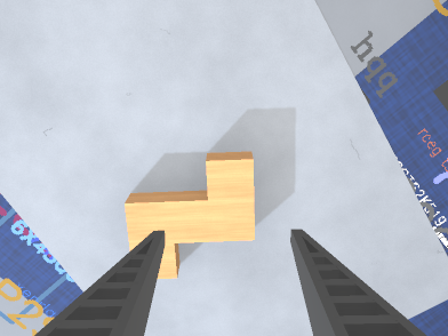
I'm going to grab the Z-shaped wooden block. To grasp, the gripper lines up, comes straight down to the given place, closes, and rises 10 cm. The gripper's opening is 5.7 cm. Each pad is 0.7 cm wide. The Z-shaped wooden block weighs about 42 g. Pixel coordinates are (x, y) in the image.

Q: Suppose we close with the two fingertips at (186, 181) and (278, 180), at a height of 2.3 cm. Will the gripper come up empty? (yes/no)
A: yes
